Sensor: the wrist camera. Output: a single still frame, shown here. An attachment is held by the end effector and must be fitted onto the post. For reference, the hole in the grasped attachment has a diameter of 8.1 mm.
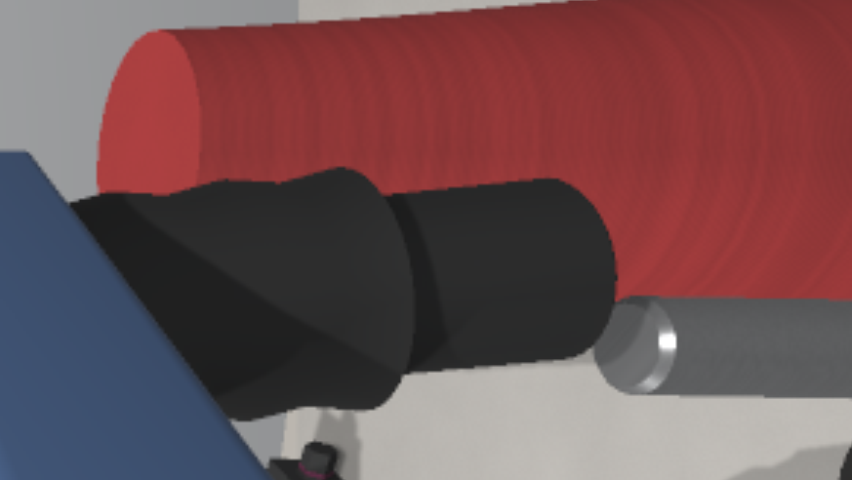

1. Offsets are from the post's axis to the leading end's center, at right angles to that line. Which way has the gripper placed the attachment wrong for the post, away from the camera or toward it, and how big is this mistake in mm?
Away from the camera, 1.4 mm.
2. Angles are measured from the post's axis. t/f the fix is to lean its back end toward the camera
true
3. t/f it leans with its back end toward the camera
false
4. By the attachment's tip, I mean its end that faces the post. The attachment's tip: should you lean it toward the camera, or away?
away
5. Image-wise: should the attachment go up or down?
Down
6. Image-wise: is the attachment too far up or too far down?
Too far up
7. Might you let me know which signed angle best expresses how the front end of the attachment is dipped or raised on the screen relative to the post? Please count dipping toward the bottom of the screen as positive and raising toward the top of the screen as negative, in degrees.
-7°
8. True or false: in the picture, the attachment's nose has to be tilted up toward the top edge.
False
